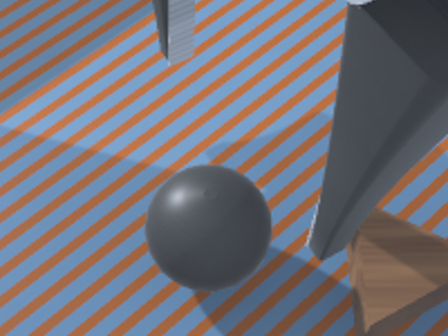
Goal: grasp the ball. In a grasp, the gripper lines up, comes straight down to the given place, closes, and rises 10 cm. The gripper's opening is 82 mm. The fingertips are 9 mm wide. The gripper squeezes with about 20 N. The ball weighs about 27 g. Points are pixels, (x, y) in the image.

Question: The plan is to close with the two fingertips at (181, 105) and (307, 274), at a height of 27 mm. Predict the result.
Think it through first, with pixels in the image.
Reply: Way in: clear.
The fingers overlap it by 13 mm from their tips.
They meet a corner or a slope.
That's too steep for friction to hold.
Answer: It slips out as the fingers close.
